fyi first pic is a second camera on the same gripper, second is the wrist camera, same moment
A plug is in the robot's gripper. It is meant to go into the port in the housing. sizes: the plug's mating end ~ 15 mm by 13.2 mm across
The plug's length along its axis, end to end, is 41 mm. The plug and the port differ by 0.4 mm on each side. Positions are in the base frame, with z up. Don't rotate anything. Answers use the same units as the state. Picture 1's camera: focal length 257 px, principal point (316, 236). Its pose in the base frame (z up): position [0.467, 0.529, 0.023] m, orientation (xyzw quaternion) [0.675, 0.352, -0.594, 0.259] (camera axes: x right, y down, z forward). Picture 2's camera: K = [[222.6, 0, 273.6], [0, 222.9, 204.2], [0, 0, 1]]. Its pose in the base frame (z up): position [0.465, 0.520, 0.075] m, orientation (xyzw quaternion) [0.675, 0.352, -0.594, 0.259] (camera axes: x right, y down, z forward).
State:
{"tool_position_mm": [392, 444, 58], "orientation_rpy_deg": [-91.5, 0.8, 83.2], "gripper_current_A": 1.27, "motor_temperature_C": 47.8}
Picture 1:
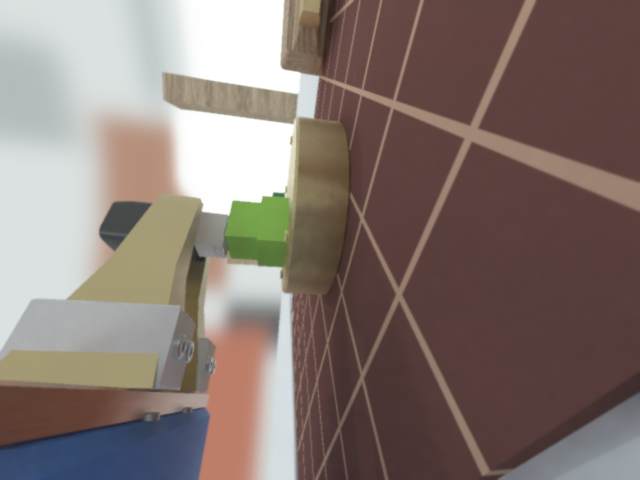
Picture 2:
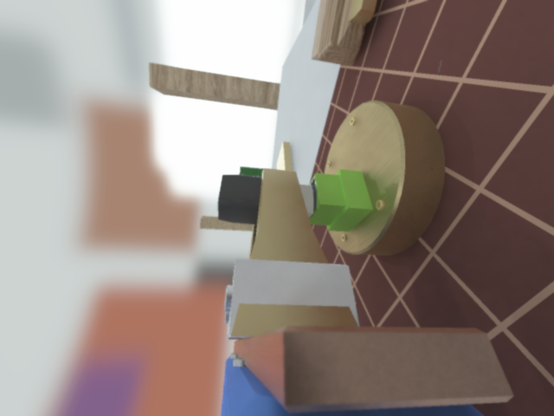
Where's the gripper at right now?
[392, 444, 58]
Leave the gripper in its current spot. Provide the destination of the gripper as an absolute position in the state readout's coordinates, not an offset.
[392, 444, 58]
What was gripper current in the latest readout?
1.27 A
